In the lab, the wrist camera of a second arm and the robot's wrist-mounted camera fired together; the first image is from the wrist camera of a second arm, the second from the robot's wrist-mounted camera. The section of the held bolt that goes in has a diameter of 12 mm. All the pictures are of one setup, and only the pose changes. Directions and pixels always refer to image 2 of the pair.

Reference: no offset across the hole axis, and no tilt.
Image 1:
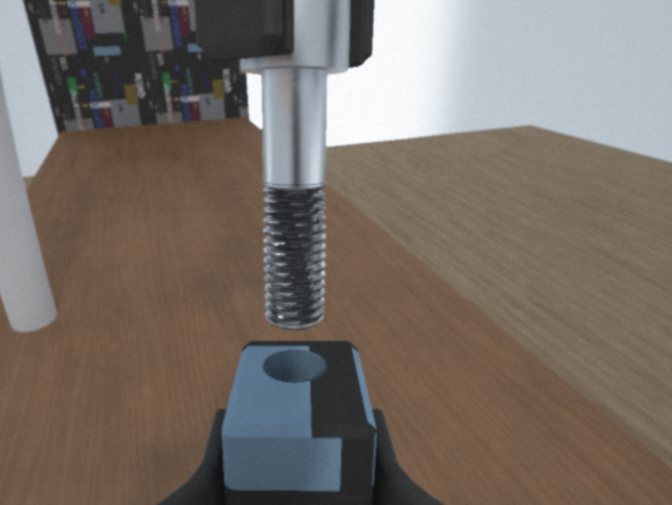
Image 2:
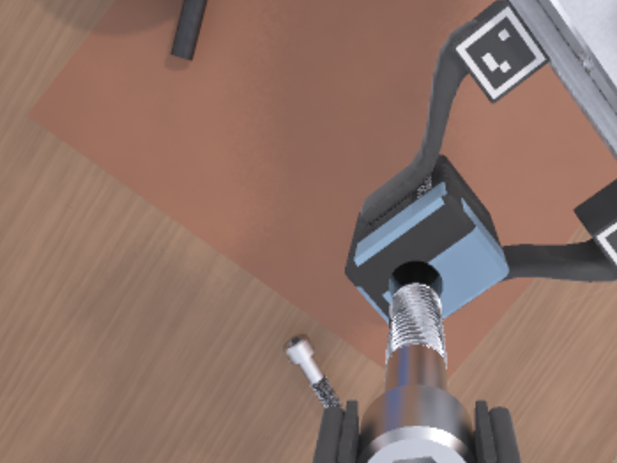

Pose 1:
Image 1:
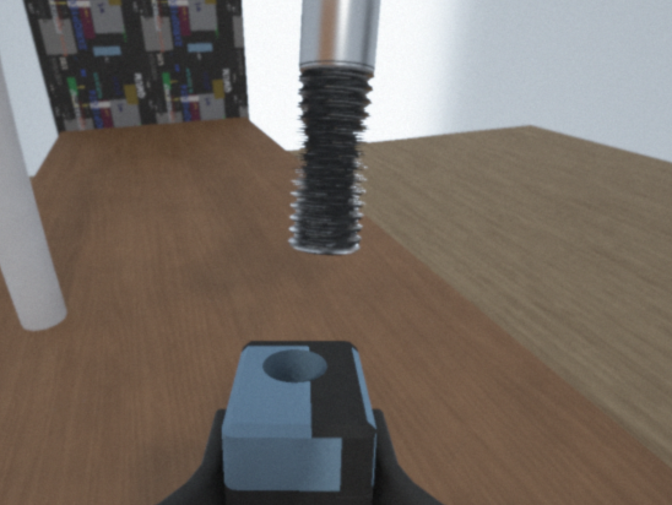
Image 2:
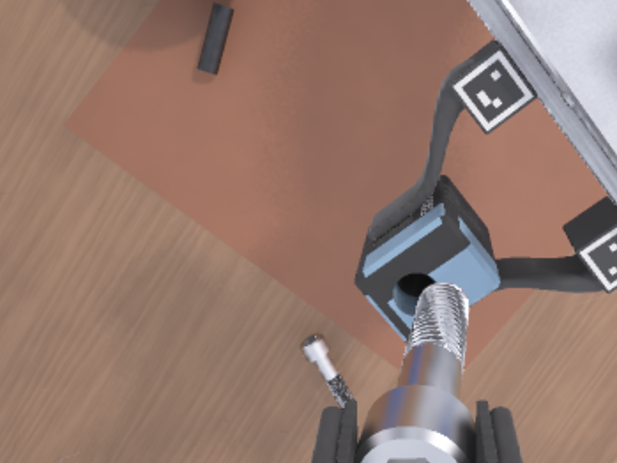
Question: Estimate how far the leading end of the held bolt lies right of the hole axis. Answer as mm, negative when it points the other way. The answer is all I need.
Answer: 6.8
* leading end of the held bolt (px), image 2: [443, 304]
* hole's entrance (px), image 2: [417, 295]
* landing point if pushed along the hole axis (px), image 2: [442, 256]
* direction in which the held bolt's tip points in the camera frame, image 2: [0.12, -0.33, 0.93]

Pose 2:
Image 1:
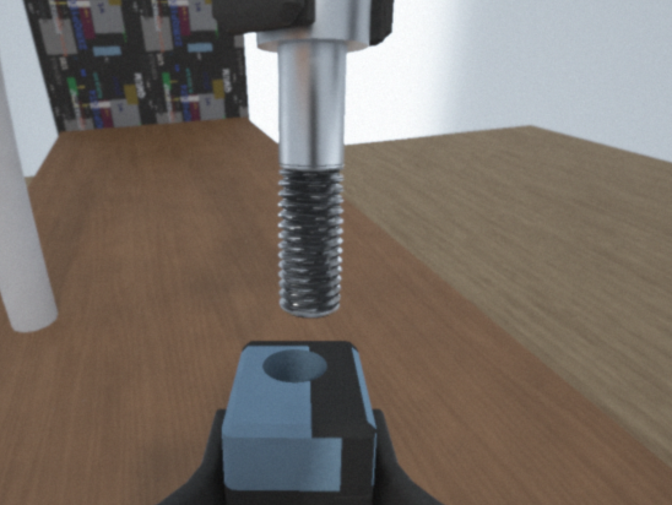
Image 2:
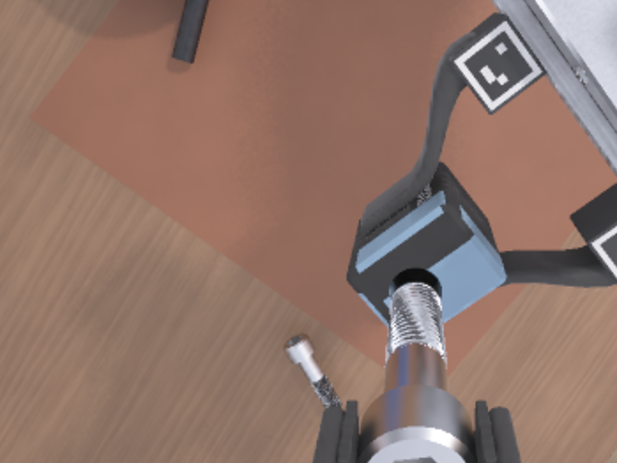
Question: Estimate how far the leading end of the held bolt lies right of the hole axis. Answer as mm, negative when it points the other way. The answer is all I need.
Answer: 0.0
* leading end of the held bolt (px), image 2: [415, 304]
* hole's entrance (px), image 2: [415, 292]
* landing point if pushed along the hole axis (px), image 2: [415, 278]
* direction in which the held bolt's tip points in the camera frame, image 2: [0.00, -0.33, 0.94]

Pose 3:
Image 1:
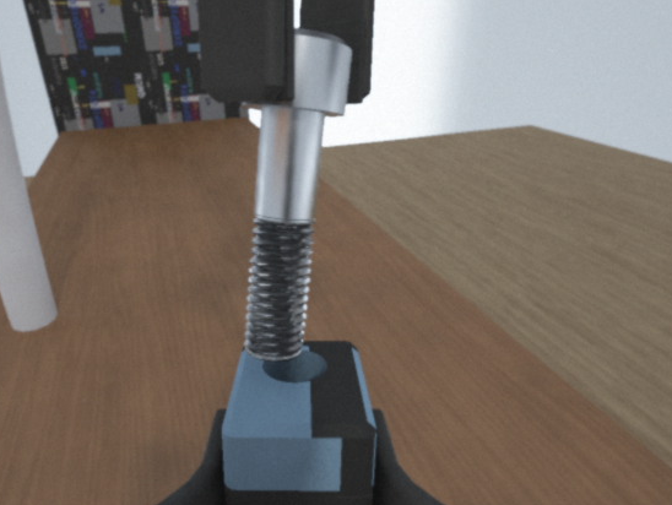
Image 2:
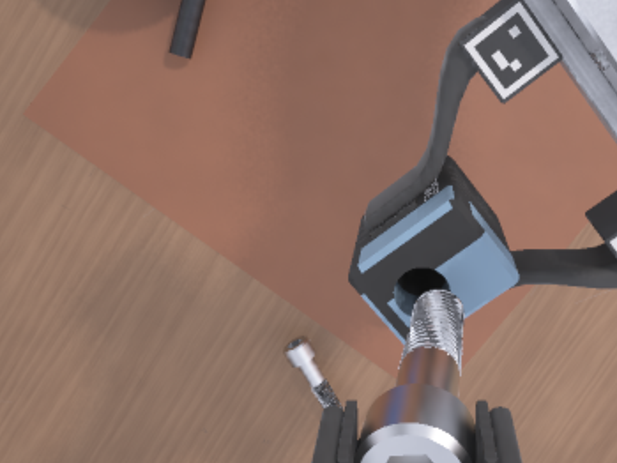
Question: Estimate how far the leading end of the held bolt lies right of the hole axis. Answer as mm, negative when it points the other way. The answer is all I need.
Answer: 3.7
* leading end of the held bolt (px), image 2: [439, 311]
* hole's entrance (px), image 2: [422, 293]
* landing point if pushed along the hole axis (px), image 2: [438, 302]
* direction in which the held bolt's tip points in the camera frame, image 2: [0.10, -0.30, 0.95]

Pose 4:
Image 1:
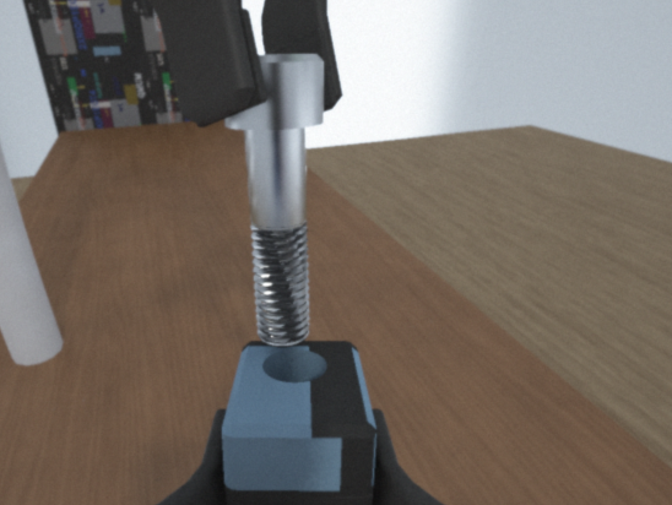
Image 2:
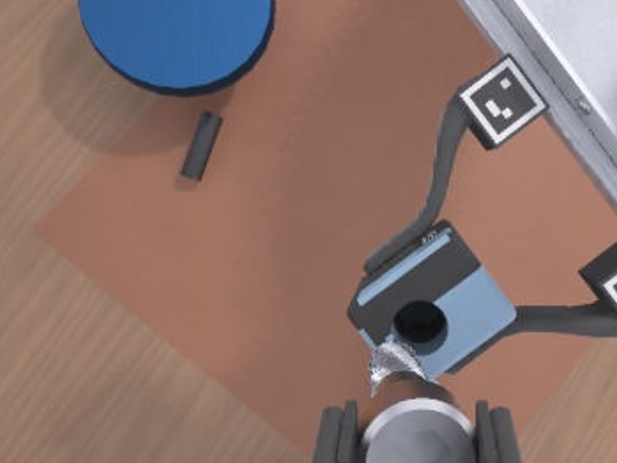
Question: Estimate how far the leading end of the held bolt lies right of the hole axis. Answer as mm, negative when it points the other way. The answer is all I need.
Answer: -6.3
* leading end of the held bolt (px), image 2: [393, 364]
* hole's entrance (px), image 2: [420, 328]
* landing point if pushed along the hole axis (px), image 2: [393, 361]
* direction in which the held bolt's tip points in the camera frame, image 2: [-0.10, -0.03, 0.99]
